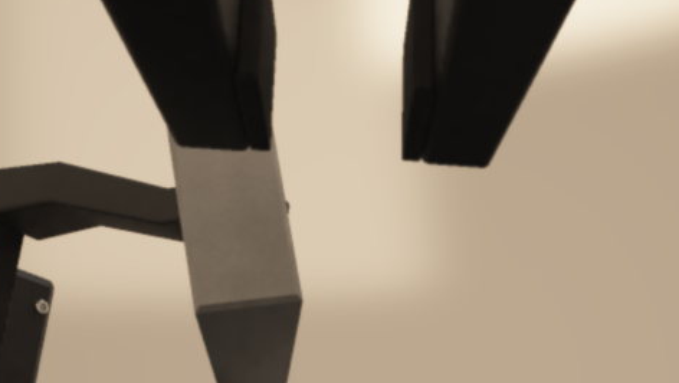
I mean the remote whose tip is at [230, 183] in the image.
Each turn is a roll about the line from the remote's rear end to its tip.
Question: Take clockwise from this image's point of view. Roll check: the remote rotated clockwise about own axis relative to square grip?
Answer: no

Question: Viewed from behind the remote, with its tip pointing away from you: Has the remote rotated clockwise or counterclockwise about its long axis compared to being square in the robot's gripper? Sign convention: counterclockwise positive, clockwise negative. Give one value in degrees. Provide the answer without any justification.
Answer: -16

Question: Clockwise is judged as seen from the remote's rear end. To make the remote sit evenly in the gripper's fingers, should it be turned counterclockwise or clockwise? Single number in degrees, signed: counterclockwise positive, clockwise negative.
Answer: 16

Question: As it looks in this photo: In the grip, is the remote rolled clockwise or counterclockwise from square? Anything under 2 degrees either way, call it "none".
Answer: counterclockwise
